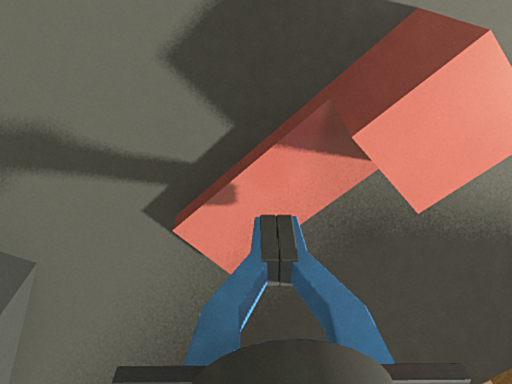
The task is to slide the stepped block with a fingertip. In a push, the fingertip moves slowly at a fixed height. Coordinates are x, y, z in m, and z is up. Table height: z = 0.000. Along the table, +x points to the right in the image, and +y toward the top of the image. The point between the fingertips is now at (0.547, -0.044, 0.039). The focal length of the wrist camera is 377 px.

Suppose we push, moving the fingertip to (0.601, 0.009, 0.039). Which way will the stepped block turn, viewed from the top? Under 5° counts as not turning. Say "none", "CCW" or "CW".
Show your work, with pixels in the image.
The push goes from (275, 226) to (406, 124).
In the image, it goes mostly right.
The center of mass is at (356, 142). Projected to the push's height, it's at (365, 157).
The push's line passes through the center of mass.
Pushing right, through the center of mass, slides it with almost no turn.
Answer: none
